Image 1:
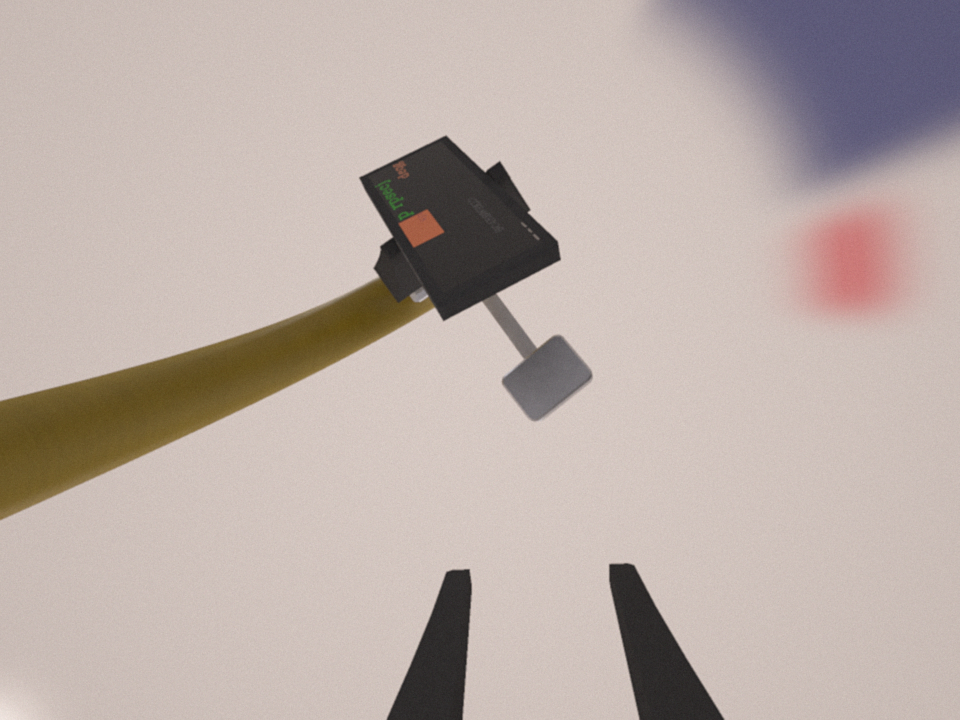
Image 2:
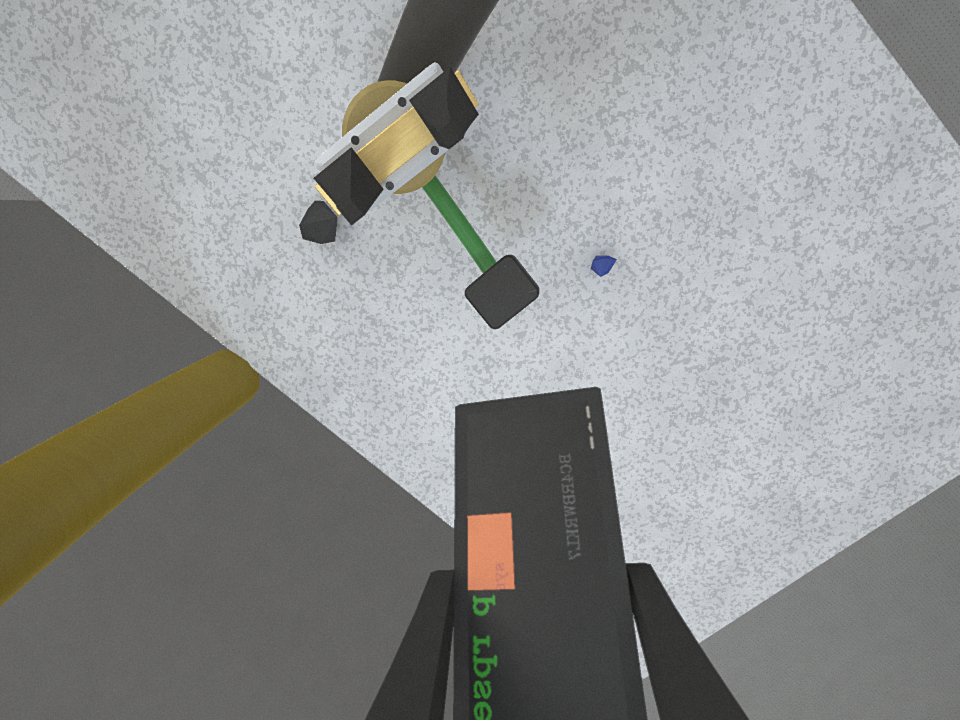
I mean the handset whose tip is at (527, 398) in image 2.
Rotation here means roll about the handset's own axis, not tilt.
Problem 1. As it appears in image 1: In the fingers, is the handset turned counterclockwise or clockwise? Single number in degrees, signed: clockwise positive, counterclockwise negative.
10
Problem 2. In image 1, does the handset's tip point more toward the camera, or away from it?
Toward
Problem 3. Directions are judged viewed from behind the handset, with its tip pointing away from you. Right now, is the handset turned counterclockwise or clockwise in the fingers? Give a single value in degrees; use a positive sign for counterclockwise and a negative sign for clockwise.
10
